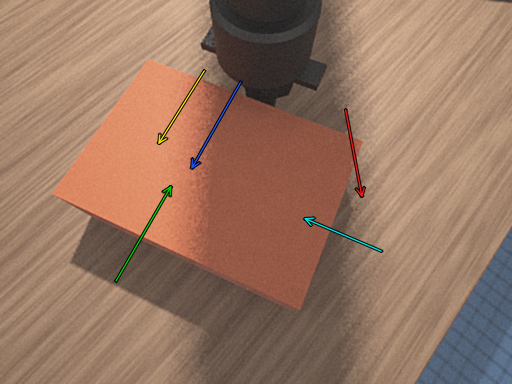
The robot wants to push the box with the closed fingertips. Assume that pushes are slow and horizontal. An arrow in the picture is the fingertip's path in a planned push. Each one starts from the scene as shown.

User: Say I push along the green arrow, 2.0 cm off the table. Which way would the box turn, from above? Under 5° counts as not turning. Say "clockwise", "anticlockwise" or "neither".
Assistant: clockwise

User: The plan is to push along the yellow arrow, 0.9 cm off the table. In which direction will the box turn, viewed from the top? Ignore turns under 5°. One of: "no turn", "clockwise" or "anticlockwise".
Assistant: anticlockwise

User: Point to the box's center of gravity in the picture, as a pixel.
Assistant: (217, 181)
